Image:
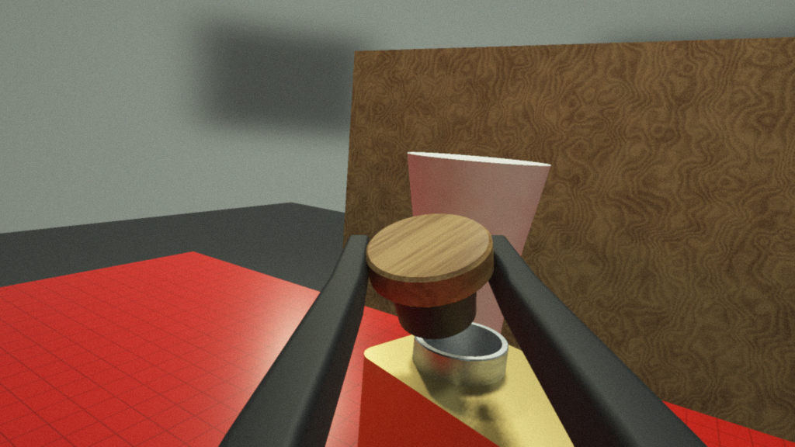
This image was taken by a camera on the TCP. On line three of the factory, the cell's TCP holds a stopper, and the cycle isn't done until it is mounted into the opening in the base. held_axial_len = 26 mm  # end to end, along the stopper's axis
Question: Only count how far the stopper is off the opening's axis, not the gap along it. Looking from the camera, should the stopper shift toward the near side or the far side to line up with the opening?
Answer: Far side
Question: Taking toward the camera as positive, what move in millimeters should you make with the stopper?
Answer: -8 mm
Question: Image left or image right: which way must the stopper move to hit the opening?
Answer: Image right
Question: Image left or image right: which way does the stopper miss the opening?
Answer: Image left
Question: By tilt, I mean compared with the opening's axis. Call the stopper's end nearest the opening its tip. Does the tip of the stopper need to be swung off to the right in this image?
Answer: No.
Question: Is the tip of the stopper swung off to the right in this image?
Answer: Yes.
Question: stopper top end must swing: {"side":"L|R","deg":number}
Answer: {"side":"R","deg":10}
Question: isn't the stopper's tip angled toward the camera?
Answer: no
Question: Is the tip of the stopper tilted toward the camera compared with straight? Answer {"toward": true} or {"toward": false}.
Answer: {"toward": false}
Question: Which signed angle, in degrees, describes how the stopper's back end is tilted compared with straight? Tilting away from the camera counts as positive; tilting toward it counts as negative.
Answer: -19°
